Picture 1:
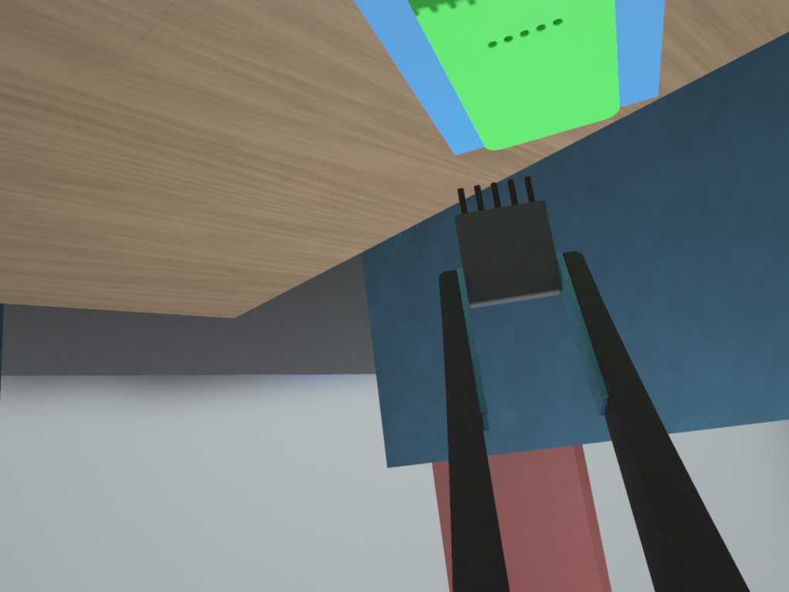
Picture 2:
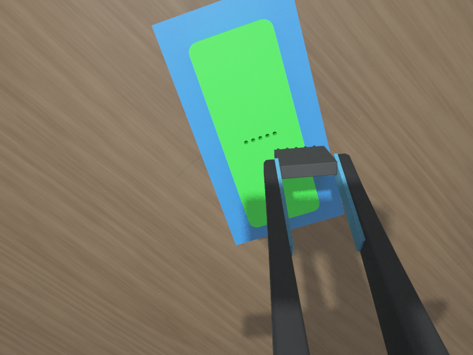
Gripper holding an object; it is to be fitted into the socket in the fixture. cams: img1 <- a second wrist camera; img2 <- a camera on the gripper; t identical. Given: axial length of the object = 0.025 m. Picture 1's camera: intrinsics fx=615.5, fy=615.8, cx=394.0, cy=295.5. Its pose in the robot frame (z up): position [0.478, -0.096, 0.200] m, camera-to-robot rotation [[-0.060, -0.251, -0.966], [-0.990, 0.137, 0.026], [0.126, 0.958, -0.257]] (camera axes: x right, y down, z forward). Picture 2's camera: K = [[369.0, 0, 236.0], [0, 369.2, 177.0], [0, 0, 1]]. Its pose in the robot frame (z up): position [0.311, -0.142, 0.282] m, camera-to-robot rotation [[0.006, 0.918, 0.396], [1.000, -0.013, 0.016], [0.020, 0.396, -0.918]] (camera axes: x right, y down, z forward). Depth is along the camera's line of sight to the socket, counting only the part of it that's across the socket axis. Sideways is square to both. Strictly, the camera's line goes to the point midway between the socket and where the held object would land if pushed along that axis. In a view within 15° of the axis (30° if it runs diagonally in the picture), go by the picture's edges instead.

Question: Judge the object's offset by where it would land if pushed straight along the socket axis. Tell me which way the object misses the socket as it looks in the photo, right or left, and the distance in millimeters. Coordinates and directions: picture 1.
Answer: Left, 12 millimeters
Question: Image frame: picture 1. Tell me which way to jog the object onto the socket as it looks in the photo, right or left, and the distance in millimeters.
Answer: Right, 12 millimeters
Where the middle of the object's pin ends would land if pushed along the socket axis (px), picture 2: [285, 127]
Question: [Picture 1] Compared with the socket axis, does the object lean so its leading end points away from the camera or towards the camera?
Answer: Towards
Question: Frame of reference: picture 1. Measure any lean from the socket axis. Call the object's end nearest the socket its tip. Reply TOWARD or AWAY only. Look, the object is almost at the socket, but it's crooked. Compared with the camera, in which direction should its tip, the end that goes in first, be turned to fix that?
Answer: AWAY
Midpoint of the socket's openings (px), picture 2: [260, 138]
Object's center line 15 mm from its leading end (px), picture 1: [506, 251]
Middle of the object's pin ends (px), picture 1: [493, 183]
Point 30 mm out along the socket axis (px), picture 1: [551, 160]
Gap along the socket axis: 31 mm
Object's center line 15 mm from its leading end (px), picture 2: [303, 160]
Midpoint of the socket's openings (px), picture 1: [524, 33]
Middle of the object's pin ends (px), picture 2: [296, 148]
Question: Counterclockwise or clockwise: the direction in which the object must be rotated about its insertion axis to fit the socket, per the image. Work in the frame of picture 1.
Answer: counterclockwise
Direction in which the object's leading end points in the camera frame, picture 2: [-0.01, -0.36, 0.93]
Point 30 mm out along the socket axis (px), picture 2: [266, 160]
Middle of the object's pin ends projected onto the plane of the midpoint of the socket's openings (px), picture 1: [470, 57]
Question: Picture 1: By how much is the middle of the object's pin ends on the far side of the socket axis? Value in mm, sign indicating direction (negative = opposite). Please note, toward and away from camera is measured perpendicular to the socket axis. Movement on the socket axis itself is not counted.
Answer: 3
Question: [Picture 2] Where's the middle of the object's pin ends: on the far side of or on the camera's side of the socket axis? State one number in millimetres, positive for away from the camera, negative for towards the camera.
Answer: -1
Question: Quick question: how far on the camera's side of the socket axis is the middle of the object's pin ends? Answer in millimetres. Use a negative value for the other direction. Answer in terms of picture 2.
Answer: 1
